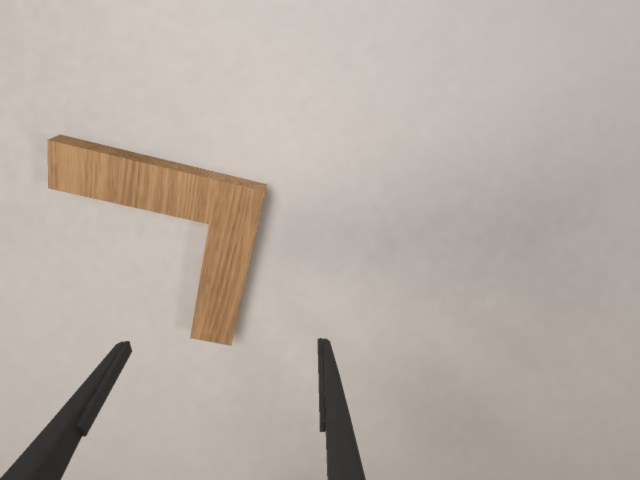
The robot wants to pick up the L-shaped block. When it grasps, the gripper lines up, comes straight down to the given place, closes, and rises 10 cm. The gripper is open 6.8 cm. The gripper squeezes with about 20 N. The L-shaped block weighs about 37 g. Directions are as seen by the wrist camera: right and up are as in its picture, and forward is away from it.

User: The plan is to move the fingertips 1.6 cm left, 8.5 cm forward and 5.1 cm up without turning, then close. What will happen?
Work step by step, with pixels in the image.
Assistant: Open fingertips: (169, 217) and (290, 216)
Their height above the table: 0.4 cm
Way in: clear.
The fingers overlap it by 0.8 cm from their tips.
Width at the pads: 2.8 cm
Once gripped, the pads press on it about 15° from head-on.
Weight: about 37 g
Center of mass: (189, 230), 2.1 cm horizontally from the middle of where it's gripped
The pads can hold that.
Answer: It's held firmly, and lifts cleanly.
